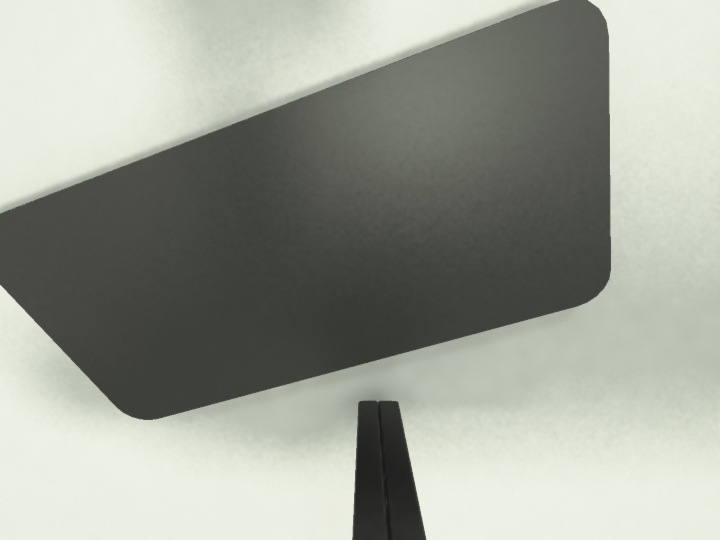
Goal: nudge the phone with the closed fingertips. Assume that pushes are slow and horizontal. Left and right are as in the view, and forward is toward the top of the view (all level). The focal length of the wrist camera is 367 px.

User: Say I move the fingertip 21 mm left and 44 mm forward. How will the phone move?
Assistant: It slides, and turns clockwise by about 15° (seen from above).

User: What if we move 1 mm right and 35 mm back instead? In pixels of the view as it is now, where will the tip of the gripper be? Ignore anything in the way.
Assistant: [377, 480]
